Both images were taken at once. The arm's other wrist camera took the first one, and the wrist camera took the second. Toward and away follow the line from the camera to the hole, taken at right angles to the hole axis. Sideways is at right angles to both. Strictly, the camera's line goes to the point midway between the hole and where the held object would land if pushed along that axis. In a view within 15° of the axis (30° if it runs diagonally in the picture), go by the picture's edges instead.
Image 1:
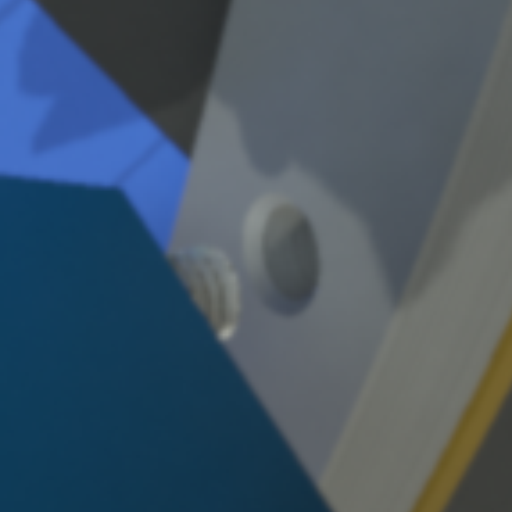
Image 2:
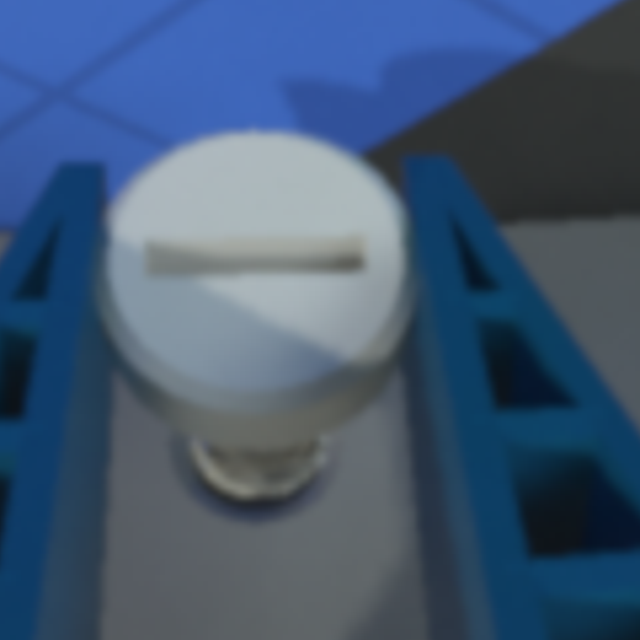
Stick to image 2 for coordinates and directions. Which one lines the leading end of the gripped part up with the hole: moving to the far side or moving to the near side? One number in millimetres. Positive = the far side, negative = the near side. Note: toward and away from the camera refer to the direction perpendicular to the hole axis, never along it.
4.6

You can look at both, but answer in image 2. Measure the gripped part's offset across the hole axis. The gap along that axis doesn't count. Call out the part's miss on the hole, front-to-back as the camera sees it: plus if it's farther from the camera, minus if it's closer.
-4.6 mm
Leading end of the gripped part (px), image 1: (214, 292)
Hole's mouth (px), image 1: (279, 254)
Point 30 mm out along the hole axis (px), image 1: (74, 293)
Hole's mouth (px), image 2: (256, 442)
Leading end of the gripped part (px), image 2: (259, 436)
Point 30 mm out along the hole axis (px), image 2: (252, 305)
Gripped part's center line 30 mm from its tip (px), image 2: (256, 280)
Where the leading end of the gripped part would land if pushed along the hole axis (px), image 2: (260, 487)
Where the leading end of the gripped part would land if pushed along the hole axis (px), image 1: (300, 273)
